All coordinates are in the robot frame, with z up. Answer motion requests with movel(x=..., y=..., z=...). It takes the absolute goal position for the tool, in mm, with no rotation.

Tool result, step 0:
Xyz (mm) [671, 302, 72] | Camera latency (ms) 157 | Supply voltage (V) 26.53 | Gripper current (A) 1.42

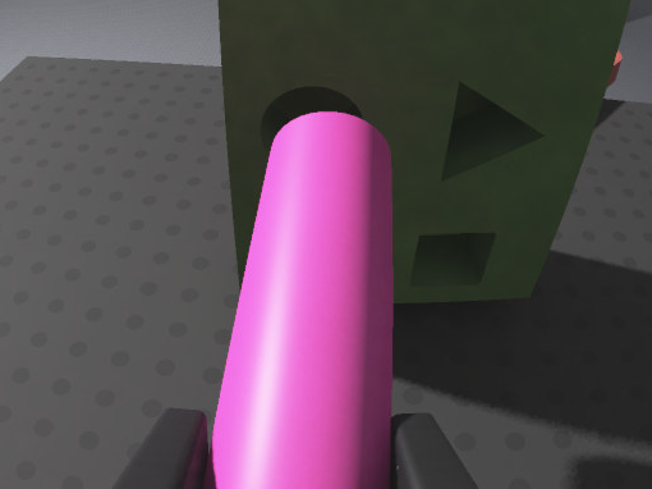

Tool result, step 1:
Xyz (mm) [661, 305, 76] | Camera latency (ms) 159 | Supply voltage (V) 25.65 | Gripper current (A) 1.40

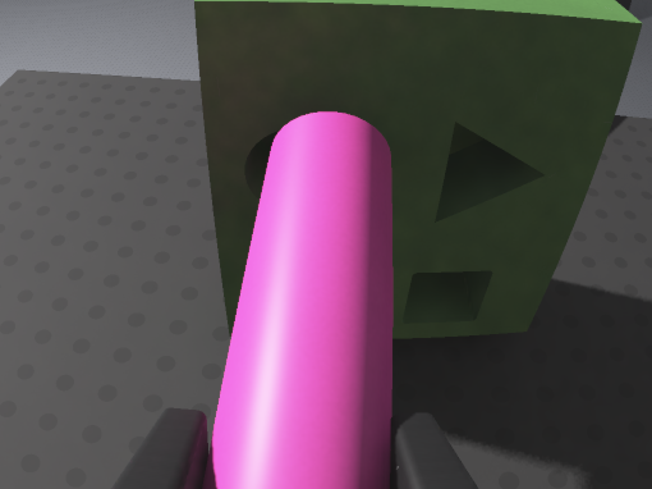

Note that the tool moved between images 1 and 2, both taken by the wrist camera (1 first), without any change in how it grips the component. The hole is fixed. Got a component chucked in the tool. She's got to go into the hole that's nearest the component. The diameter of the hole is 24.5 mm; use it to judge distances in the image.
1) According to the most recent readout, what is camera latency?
159 ms
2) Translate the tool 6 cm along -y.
movel(x=661, y=245, z=76)
